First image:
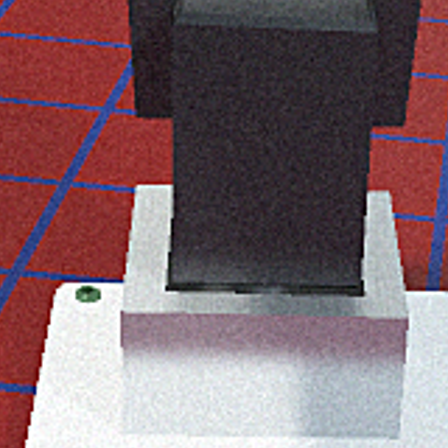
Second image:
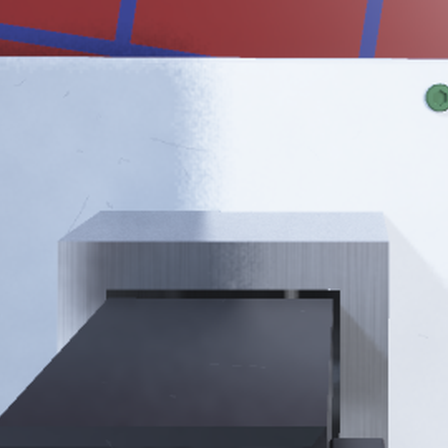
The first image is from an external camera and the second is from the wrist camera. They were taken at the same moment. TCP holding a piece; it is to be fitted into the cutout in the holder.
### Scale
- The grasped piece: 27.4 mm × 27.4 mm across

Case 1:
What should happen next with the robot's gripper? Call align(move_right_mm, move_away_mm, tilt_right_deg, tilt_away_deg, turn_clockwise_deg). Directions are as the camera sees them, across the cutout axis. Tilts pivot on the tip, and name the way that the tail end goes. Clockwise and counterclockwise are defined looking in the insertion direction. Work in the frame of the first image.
align(-0.2, 0.1, 0, 0, 0)

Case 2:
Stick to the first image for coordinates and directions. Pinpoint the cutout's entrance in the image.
(265, 247)

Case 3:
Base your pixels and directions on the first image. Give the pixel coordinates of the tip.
(266, 246)

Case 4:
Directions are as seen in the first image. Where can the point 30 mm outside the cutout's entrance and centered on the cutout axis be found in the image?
(271, 63)

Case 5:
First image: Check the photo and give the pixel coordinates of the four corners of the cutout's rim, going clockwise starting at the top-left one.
(172, 202), (354, 207), (365, 296), (165, 291)

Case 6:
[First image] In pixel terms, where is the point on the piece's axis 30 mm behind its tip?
(272, 62)

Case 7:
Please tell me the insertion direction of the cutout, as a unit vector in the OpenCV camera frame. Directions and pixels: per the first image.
[-0.08, 0.86, 0.50]

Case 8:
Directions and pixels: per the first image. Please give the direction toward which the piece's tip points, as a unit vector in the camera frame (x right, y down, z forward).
[-0.08, 0.86, 0.50]

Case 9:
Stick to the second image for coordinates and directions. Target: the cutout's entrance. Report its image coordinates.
(222, 406)

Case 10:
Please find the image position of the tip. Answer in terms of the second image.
(221, 406)

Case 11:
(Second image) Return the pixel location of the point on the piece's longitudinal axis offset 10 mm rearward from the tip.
(210, 439)

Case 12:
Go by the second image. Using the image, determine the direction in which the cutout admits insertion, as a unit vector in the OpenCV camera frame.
[-0.02, -0.01, 1.00]

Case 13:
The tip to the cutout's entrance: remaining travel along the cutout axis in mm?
0.2 mm

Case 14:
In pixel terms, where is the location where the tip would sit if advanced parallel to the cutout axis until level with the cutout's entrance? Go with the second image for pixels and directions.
(221, 405)

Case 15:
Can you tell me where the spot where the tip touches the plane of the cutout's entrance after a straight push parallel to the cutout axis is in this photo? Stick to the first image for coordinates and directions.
(266, 247)

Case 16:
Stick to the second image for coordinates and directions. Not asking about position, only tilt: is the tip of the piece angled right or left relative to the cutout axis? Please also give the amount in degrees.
0 degrees
